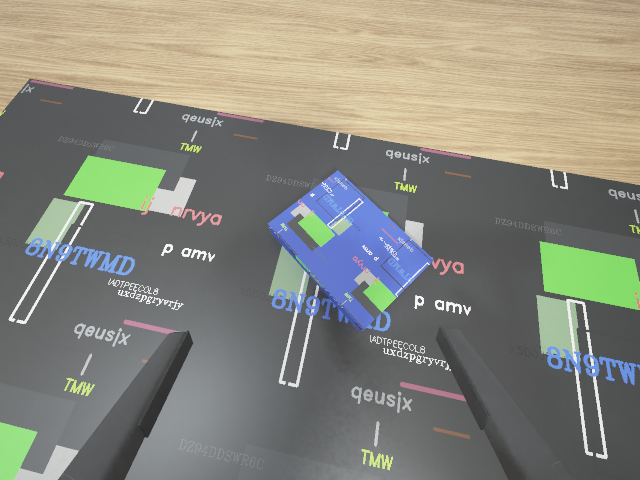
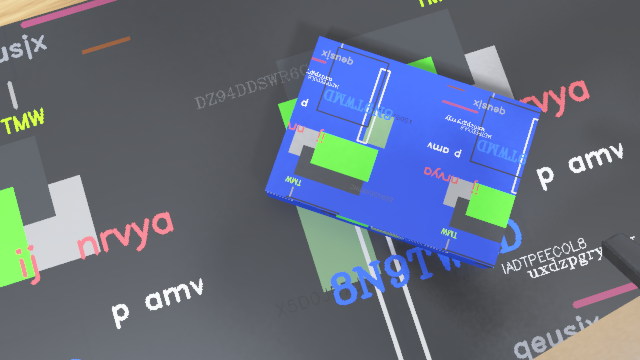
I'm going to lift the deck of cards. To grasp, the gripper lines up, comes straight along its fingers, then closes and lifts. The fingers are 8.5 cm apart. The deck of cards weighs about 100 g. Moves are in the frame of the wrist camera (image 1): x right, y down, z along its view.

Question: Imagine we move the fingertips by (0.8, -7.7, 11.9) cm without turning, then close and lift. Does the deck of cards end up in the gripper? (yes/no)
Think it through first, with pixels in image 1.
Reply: Open fingertips: (274, 185) and (380, 184)
Their height above the table: 0.9 cm
Way in: clear.
The fingers overlap it by 1.9 cm from their tips.
They meet a corner or a slope.
That's too steep for friction to hold.
Answer: no
